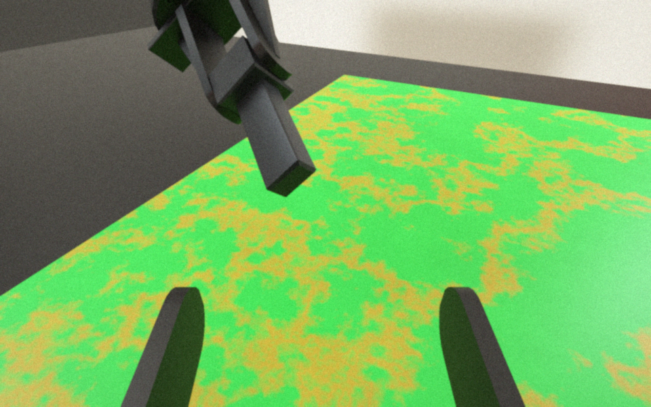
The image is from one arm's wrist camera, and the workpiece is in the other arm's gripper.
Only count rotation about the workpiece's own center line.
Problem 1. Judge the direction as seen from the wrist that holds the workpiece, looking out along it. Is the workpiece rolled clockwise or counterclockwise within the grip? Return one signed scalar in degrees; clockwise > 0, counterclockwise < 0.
+4

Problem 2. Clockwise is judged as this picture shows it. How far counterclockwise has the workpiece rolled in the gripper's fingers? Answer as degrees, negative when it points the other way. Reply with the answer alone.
+4

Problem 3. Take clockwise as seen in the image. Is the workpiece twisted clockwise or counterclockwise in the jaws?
Counterclockwise

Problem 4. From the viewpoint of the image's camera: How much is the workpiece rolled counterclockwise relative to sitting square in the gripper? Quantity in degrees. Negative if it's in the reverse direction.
+4
